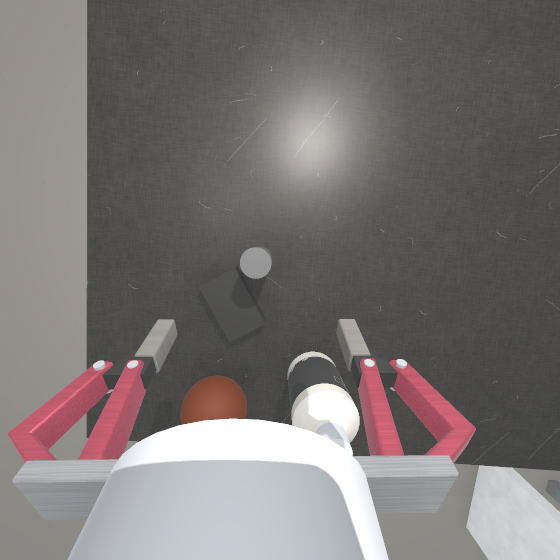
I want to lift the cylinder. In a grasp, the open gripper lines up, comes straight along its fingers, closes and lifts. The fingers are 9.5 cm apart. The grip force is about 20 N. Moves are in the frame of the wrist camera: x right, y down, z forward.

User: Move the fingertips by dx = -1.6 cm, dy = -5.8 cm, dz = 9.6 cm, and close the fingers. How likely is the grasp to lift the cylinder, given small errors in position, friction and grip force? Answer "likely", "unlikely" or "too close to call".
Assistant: likely
